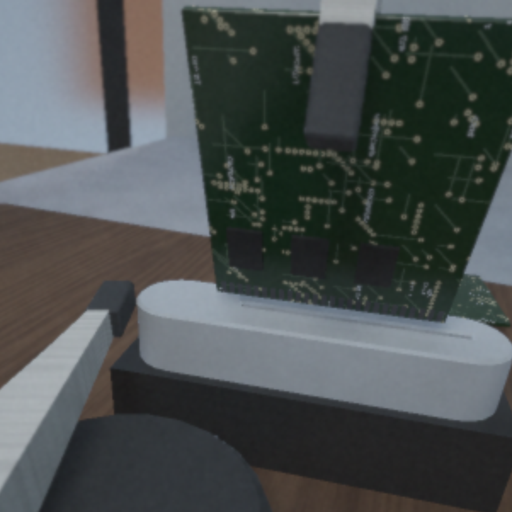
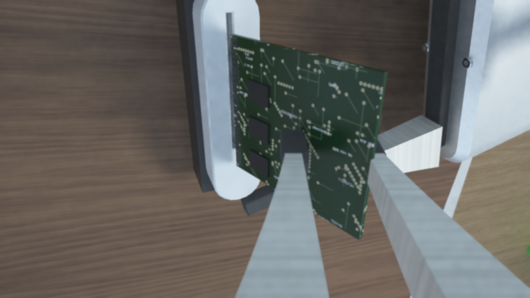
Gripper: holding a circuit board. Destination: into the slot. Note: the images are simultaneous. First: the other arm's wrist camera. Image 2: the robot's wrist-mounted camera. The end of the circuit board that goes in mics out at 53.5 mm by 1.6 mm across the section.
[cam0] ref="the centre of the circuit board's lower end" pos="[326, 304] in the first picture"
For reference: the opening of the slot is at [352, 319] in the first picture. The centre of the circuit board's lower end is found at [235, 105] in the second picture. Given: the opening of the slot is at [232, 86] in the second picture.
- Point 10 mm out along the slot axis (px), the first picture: [358, 280]
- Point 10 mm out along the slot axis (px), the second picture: [240, 95]
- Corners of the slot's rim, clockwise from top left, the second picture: [226, 13], [232, 13], [237, 148], [232, 149]
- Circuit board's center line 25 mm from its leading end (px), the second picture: [280, 125]
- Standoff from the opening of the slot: 3 mm
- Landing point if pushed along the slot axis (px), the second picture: [233, 102]
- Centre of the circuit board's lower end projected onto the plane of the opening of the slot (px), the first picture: [325, 315]
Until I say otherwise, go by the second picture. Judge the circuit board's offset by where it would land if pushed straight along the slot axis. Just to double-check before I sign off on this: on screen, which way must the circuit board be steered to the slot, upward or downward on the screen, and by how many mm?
Upward, 6 mm
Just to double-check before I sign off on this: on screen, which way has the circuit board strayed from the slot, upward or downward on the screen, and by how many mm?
Downward, 6 mm
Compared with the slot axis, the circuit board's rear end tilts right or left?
Right
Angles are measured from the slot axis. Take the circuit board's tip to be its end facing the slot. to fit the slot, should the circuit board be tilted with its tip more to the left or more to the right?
right
